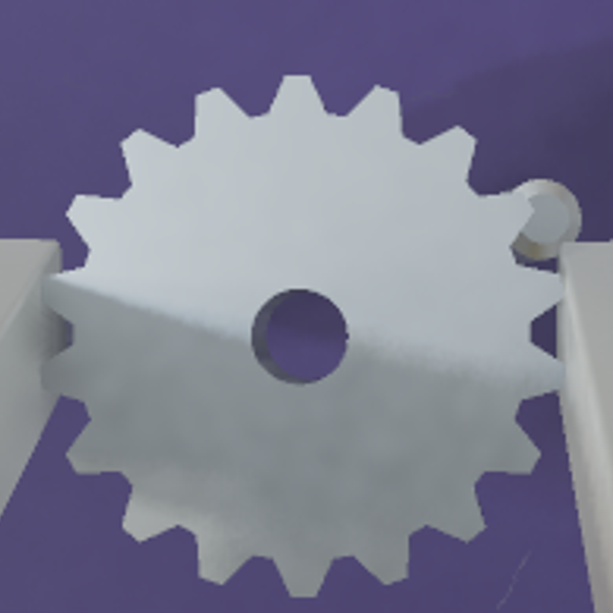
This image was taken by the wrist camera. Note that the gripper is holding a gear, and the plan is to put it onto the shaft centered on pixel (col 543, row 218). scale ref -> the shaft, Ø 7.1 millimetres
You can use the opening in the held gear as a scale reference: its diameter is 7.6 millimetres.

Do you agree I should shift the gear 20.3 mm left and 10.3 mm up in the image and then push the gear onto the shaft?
Not yet. That move goes the wrong way. Tilt the gear's tail end 6° right, pivoting on its leading end. Shift the gear 20.3 mm right and 10.3 mm up in the image. Then slide it straight on.
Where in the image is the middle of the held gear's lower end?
(310, 335)
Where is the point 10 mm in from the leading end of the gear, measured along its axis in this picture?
(302, 336)
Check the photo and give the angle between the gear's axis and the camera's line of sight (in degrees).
4°
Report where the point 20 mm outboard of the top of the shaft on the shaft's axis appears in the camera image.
(585, 204)
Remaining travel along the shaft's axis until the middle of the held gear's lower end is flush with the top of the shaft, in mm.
Unclear from nearly end-on: probably 0 to 12 mm. A side view would help.
